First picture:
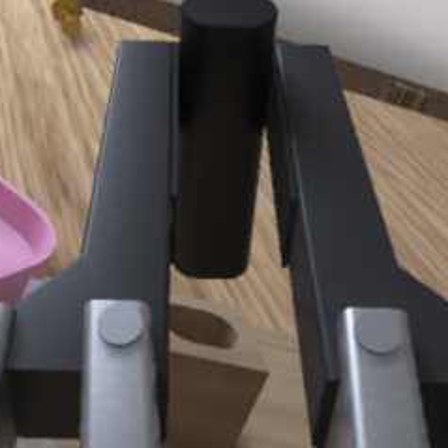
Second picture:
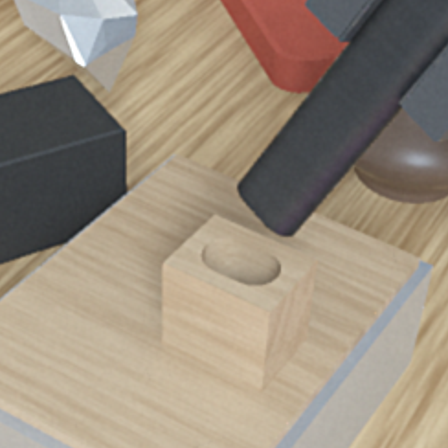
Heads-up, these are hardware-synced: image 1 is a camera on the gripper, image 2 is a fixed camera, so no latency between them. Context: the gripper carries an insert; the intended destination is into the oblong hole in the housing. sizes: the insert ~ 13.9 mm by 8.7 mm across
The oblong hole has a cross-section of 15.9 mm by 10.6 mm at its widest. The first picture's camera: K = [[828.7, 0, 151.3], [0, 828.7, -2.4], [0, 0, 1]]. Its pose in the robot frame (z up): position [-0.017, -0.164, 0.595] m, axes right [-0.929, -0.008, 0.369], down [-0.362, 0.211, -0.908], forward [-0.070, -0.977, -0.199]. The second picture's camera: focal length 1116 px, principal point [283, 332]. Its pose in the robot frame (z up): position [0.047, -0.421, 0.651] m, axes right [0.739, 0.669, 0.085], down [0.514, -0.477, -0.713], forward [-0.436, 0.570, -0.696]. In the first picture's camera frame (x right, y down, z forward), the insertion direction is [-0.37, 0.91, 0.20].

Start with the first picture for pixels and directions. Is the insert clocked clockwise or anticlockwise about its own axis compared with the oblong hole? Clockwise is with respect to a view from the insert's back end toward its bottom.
Clockwise

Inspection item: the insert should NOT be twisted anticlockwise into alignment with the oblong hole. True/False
False

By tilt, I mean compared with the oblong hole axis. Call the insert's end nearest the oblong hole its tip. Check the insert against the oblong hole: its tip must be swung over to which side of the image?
Left

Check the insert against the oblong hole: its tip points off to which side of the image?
Right

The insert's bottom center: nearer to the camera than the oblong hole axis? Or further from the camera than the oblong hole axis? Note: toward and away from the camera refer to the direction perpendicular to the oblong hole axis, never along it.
Nearer

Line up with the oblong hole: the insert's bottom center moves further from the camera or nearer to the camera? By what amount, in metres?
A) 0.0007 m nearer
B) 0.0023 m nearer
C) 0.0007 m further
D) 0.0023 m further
D

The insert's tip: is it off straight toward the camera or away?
Away, by 28°.

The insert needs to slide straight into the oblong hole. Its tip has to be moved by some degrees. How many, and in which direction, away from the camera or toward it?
28 degrees, toward the camera.

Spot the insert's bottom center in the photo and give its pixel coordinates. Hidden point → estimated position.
[210, 260]

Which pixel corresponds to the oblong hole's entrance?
[199, 326]

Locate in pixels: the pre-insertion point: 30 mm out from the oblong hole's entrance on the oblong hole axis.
[264, 185]

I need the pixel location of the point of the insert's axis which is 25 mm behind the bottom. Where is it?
[217, 160]

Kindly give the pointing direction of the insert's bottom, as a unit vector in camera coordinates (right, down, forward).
[-0.01, 0.82, 0.57]

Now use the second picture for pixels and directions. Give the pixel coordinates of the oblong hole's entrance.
[241, 261]

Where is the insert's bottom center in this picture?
[265, 210]

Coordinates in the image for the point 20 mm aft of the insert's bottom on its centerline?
[331, 129]

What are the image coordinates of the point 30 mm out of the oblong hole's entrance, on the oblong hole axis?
[251, 127]

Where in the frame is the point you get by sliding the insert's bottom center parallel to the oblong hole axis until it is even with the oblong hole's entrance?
[260, 267]

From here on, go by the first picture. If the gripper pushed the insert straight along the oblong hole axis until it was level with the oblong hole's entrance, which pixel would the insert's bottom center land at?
[181, 323]
